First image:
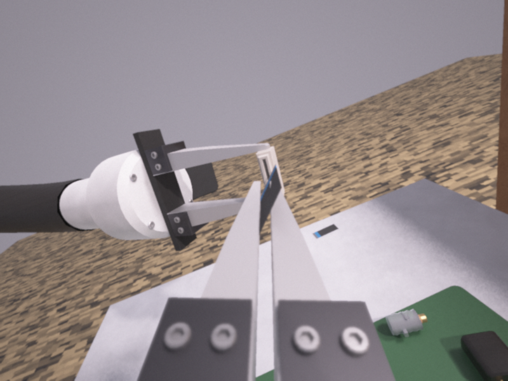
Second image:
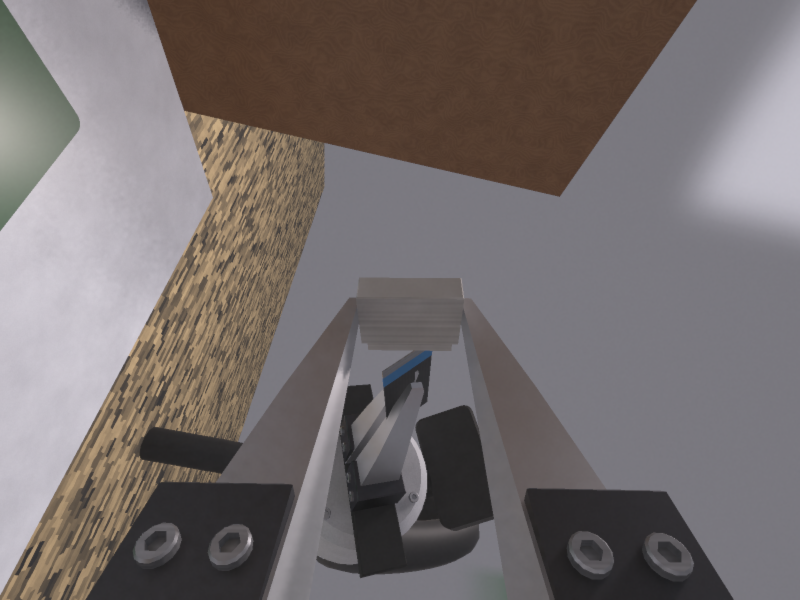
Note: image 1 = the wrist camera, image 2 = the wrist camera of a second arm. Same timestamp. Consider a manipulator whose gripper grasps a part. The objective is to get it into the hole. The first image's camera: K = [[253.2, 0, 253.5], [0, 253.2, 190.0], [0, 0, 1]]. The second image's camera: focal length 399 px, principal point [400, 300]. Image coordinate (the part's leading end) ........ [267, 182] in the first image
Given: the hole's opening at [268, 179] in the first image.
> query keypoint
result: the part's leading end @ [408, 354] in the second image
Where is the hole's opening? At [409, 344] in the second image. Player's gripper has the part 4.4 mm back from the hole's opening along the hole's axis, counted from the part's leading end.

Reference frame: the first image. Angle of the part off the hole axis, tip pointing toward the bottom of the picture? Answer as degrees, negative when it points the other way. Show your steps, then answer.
Tip at [267, 182]
30 mm back along its center line: [267, 199]
If it were straight, that would be at [259, 201]
The difference has a component of 1.9 px toward the top of the picture
At about 2.44 px/mm, that's 1.9 / 2.44 = 0.8 mm
Its rear end leans asin(0.8 / 30) = 2° that way, so its tip points toward the bottom of the picture
Final answer: 2
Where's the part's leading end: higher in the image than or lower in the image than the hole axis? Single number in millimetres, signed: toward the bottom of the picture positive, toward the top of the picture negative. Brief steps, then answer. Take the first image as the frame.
Tip at [267, 182], hole at [268, 179]
Gap along the axis ≈ 4.4 mm
Pushed straight in, it lands at [268, 180]
Its miss has a component of 0.9 px toward the bottom of the picture
Scale that way ≈ 1.87 px/mm
Offset = 0.9 / 1.87 = 0.5 mm
Final answer: 0.5
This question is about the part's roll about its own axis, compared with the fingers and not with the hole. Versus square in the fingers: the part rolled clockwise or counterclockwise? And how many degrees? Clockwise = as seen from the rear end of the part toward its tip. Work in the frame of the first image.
Clockwise, 24°
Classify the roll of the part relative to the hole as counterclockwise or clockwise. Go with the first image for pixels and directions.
Clockwise
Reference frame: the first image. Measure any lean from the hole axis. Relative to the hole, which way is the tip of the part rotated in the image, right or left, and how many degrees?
Left, 7 degrees
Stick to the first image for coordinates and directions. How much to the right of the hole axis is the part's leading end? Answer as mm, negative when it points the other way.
-0.3
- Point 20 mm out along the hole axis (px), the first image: [264, 190]
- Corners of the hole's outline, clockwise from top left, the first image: [262, 159], [265, 159], [275, 198], [272, 199]
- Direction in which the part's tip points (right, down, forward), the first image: [0.04, -0.25, 0.97]
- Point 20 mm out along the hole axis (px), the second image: [409, 381]
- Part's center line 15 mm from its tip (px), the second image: [408, 377]
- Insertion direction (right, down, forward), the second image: [-0.01, -0.71, -0.70]
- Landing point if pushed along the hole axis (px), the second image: [408, 345]
